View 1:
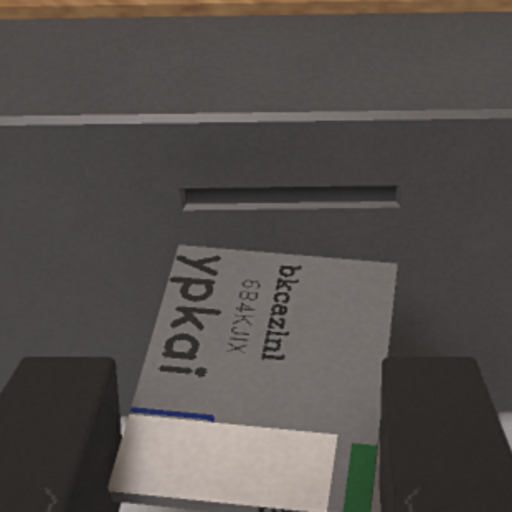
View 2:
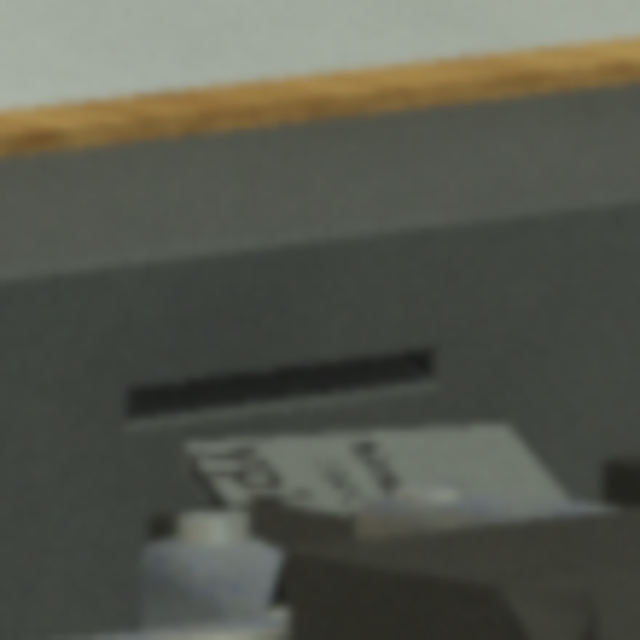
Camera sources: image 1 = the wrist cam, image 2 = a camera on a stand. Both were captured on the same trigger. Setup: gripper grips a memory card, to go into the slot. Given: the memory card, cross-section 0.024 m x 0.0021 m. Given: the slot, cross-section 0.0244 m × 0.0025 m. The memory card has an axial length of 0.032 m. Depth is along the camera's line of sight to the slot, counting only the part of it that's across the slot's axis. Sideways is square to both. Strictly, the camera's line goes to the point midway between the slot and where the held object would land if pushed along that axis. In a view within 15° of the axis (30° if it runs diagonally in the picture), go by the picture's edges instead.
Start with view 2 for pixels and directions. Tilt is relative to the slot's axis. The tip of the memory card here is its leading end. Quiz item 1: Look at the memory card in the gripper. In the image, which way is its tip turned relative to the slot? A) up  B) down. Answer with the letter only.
A
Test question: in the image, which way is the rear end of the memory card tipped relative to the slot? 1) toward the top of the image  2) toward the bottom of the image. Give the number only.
2
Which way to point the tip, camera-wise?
Toward the camera.
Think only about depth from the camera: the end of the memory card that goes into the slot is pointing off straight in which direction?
Away from the camera
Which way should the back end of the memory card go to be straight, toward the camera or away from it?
Away from the camera, by 5°.
